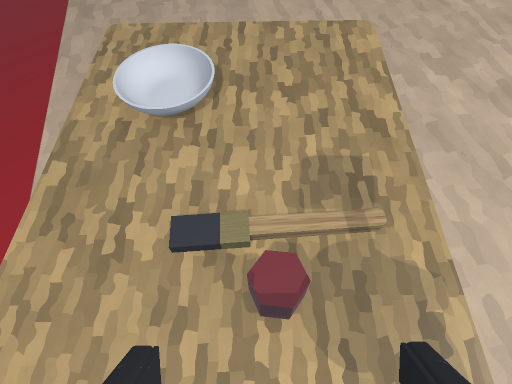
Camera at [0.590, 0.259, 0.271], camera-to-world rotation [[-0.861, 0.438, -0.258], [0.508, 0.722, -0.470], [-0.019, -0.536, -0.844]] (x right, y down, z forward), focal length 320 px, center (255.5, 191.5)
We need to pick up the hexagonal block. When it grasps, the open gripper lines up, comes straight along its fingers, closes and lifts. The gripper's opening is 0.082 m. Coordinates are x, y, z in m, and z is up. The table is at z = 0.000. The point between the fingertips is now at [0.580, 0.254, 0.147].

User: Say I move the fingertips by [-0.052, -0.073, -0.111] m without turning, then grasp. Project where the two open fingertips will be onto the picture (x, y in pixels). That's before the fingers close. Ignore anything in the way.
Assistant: [226, 247] and [330, 245]

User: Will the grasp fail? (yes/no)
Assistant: yes
